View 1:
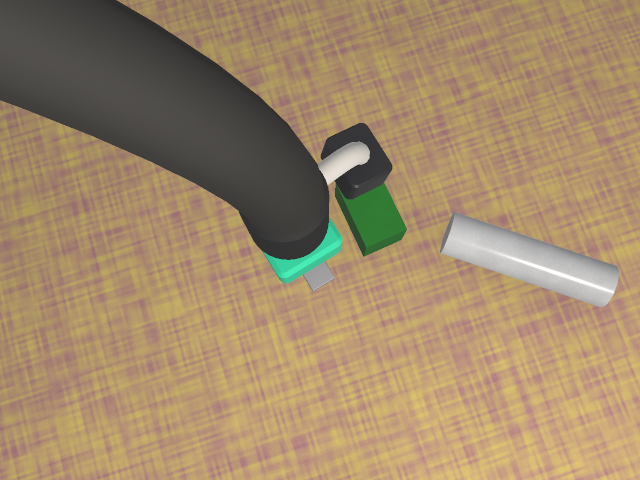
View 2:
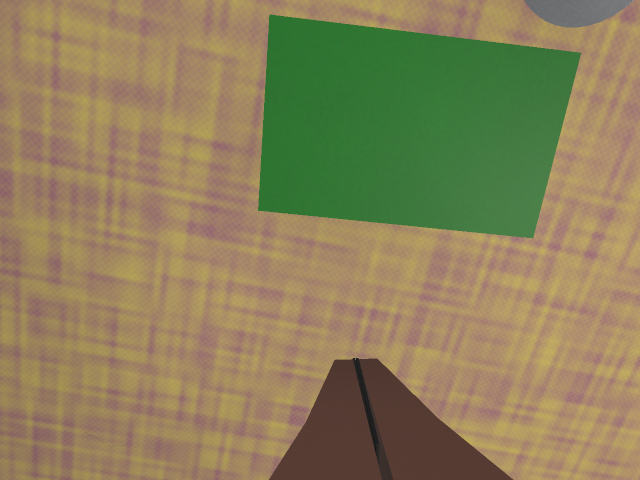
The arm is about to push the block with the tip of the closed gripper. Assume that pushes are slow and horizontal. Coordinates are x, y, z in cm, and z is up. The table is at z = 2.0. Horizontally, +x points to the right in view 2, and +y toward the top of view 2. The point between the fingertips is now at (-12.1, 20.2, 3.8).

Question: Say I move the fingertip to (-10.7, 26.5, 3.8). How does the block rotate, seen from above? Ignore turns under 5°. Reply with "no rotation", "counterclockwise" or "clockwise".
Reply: counterclockwise

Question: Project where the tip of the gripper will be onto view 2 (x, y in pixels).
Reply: (417, 148)

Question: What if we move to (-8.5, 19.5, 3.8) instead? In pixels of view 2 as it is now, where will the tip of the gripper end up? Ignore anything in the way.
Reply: (474, 388)
